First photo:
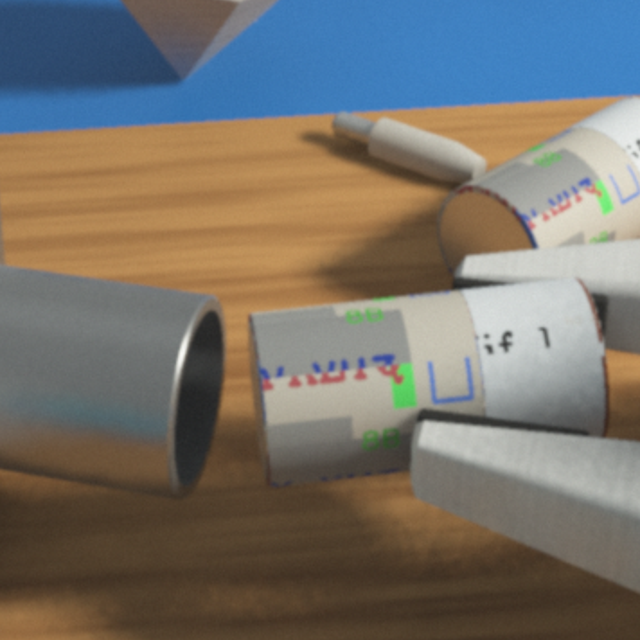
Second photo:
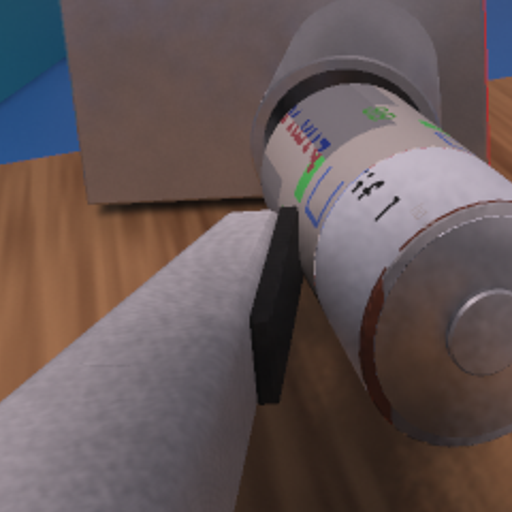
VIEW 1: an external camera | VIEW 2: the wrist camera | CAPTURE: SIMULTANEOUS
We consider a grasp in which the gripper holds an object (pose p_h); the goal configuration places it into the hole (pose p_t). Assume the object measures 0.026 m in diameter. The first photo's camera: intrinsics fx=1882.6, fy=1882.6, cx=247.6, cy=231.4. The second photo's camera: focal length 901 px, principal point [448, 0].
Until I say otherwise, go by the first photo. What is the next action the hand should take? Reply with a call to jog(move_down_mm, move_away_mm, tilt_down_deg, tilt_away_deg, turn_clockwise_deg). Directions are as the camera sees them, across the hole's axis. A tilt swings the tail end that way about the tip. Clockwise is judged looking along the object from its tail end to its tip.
jog(0.9, -0.2, 15, -15, 0)

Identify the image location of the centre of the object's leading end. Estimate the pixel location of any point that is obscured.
[256, 400]

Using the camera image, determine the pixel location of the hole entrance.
[199, 397]

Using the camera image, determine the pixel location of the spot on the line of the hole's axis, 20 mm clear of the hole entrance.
[330, 418]

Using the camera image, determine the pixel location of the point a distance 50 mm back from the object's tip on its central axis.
[588, 363]

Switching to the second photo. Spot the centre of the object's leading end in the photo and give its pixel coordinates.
[347, 166]

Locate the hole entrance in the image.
[346, 148]

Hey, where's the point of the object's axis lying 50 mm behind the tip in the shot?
[486, 327]

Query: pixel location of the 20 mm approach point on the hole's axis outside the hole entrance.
[335, 204]

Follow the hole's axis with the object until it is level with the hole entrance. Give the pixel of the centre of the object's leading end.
[351, 144]

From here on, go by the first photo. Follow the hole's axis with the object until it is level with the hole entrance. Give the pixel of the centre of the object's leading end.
[201, 391]

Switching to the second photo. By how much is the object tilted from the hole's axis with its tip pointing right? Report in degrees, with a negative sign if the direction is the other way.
-19

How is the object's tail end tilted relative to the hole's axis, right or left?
Right
